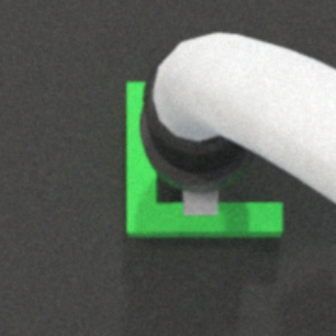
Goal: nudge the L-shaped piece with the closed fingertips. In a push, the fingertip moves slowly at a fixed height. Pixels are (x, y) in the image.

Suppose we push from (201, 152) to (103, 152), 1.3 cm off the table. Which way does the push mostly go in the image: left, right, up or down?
left

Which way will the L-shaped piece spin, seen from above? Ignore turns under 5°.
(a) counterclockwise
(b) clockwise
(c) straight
a
